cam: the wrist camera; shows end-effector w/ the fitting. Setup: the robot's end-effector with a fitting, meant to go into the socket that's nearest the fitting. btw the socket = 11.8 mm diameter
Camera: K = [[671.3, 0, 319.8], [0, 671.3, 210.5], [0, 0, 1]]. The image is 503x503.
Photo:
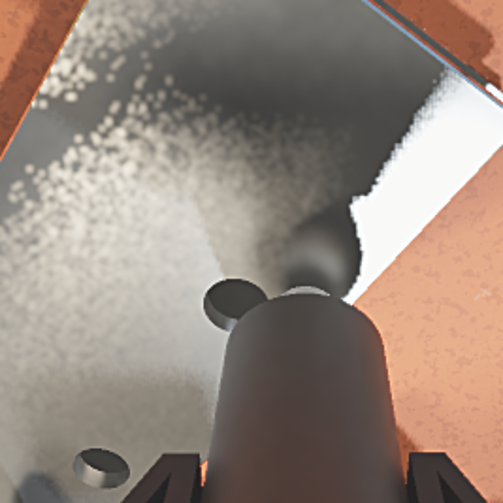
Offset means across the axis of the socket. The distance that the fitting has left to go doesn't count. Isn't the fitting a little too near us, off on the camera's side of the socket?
Yes

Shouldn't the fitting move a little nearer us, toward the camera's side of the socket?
No

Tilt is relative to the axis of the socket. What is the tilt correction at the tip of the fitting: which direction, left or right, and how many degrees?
Right, 2.8°

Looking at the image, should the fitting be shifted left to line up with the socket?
Yes

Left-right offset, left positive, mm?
-12 mm
